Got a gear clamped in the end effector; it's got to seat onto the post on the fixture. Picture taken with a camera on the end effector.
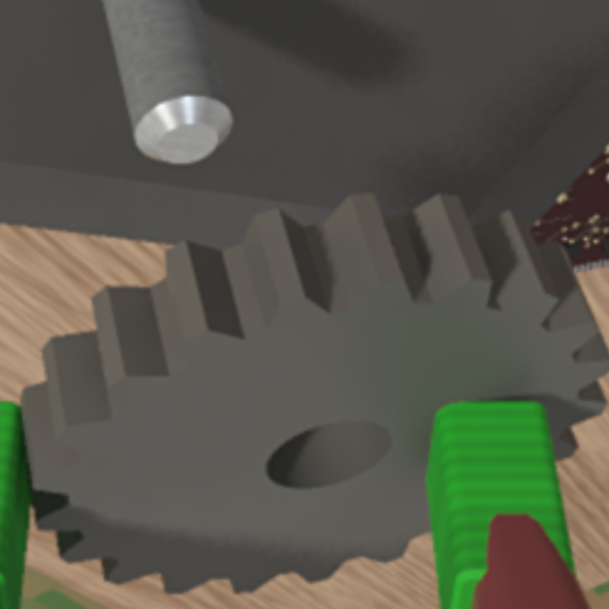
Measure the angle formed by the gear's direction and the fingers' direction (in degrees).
14.5°
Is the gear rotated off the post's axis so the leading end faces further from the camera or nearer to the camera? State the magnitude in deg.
further, 0.1°
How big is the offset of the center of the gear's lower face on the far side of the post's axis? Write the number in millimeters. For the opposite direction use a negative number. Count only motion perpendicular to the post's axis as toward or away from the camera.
-4.8
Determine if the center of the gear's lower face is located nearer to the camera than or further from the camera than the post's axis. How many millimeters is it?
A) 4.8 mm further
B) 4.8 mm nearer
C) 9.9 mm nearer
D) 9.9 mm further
B
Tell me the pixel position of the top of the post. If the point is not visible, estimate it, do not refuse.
[187, 143]
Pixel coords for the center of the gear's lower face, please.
[305, 372]
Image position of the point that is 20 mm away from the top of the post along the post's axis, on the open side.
[227, 298]
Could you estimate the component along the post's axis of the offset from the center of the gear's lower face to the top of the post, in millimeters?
33.0 mm
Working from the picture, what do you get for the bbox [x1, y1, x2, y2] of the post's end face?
[157, 123, 217, 163]
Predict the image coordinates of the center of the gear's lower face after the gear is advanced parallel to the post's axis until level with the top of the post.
[227, 103]
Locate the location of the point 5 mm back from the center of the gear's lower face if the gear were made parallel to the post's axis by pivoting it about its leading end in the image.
[319, 420]
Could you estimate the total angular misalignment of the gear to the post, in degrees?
0.1°
